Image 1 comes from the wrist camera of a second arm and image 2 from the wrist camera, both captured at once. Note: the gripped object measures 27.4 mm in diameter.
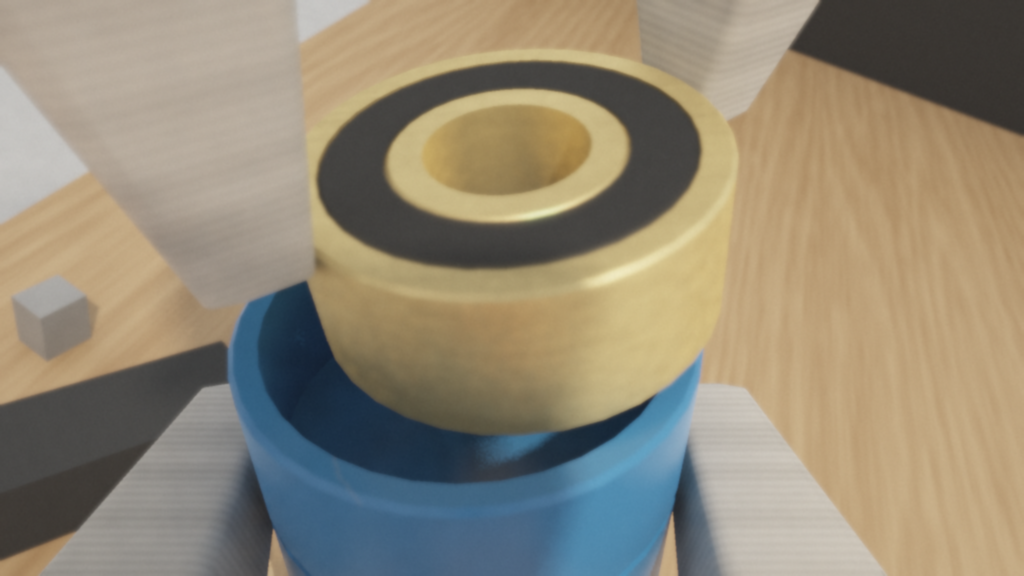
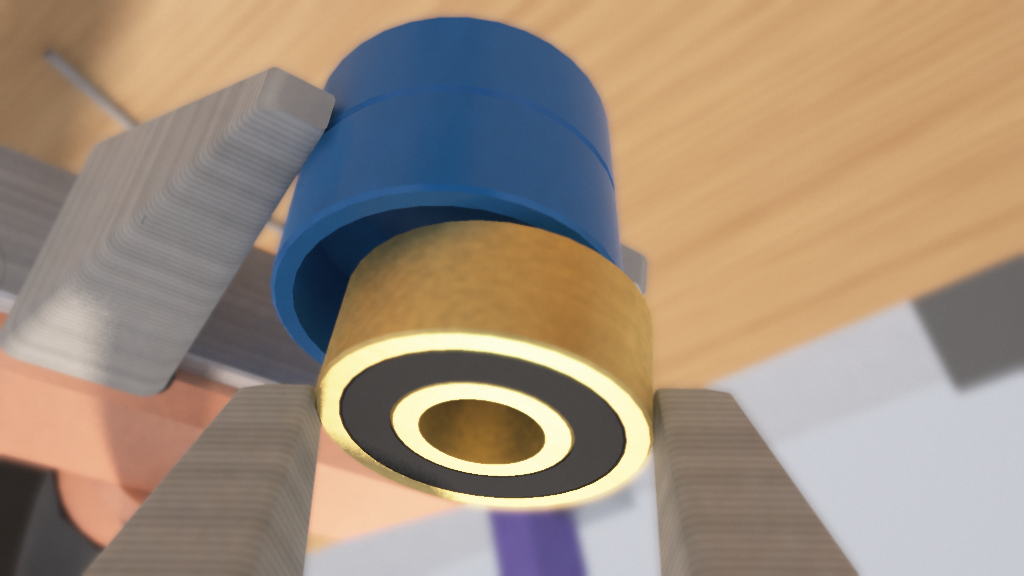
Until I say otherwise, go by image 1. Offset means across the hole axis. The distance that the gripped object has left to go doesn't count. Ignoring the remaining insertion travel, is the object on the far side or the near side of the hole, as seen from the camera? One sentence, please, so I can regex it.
It is on the far side.

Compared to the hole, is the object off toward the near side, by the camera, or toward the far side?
Toward the far side, 2.4 mm.

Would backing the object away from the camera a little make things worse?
Yes

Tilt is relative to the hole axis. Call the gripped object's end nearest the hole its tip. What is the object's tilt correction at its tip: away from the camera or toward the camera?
The tip needs 2.7° toward the camera.

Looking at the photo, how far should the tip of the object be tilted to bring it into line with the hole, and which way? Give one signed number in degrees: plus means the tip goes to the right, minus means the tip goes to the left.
-4.9°

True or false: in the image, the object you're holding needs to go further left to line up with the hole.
True

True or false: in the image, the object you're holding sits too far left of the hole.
False

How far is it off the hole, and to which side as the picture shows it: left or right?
3.7 mm to the right
